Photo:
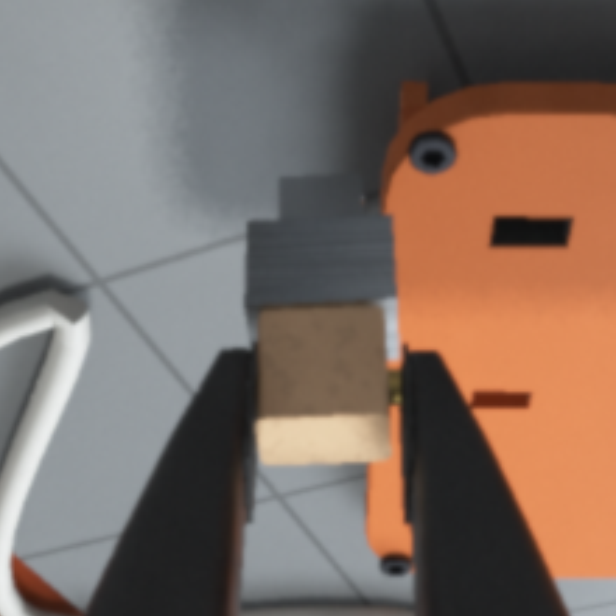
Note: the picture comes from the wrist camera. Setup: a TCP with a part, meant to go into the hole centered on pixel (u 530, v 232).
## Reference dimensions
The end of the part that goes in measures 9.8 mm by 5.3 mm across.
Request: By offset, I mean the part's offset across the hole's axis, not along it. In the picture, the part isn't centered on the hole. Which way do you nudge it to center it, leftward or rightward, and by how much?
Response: Rightward, 25.1 mm
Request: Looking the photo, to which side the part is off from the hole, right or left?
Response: Left
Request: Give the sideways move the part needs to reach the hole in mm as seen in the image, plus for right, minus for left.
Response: +25.1 mm
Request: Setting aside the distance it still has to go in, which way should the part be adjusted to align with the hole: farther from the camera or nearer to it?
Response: Farther
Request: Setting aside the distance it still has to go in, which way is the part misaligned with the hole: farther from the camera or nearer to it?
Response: Nearer
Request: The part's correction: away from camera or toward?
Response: Away from the camera.
